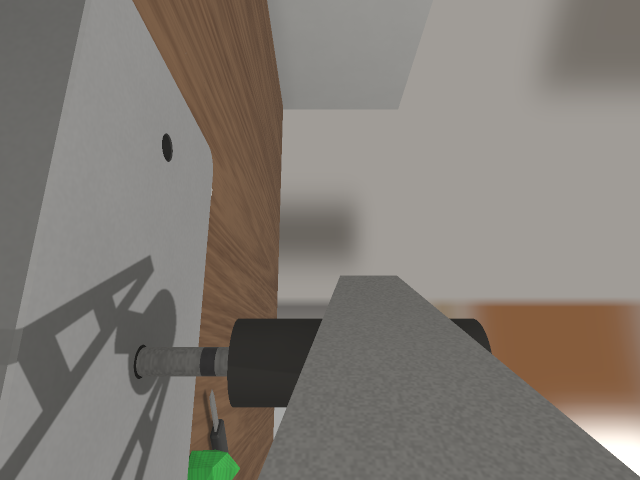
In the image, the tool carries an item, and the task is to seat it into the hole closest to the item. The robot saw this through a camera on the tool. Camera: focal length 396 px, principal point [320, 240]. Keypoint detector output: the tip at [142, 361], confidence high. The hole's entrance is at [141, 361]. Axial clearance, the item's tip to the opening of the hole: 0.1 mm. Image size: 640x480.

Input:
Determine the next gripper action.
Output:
It's lined up and straight, so guide it straight in.
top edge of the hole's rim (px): [143, 346]
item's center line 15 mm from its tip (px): [235, 361]
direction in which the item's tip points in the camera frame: [-1.00, 0.00, 0.00]
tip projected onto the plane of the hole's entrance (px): [141, 361]
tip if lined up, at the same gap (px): [142, 361]
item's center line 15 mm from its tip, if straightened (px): [235, 361]
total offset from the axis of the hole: 0.0 mm
